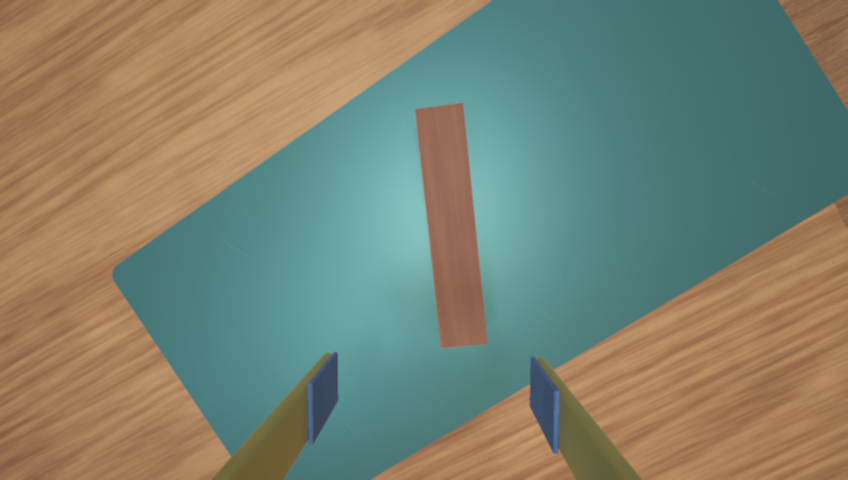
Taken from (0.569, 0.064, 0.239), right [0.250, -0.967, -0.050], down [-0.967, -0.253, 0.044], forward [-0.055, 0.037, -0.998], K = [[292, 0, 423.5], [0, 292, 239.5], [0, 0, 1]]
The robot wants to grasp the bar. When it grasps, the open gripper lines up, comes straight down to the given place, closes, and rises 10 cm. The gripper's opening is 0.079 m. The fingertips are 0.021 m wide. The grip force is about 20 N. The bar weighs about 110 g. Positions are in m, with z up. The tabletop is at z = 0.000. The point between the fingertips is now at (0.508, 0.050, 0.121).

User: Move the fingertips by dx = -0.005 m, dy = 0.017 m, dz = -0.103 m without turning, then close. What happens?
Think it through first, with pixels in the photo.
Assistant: Open fingertips: (360, 308) and (463, 310)
Their height above the table: 0.018 m
Way in: a finger hits the bar at (465, 301).
Answer: A finger hits the bar on the way in.

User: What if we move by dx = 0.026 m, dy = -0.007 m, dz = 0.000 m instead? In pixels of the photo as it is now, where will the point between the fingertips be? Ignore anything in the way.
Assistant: (464, 322)

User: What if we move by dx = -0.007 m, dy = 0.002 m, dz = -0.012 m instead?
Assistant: (425, 379)

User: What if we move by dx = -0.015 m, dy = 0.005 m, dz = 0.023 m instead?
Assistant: (405, 453)

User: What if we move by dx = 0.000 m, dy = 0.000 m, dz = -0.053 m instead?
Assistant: (434, 332)
